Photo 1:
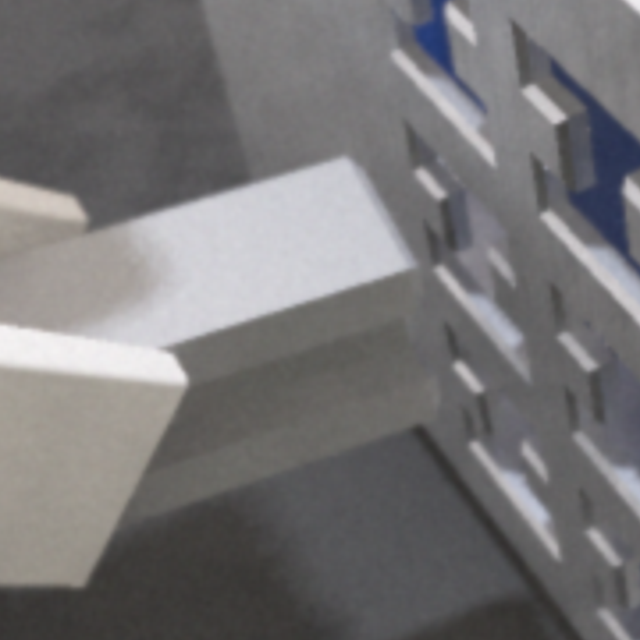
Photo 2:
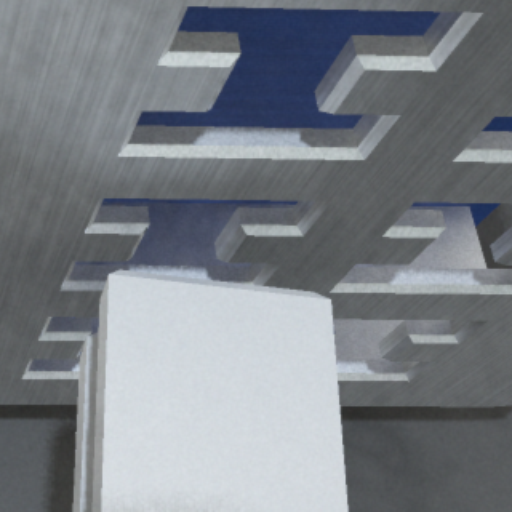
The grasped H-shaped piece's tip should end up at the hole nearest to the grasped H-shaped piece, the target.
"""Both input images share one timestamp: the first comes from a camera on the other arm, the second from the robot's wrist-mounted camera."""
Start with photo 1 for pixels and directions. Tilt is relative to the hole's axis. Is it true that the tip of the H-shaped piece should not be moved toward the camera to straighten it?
Yes

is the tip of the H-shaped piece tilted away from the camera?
no

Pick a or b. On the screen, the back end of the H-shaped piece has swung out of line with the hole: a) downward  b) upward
b

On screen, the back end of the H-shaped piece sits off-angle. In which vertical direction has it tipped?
Up

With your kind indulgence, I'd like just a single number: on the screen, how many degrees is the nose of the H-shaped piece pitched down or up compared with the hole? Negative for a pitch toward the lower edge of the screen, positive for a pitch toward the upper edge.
-7°
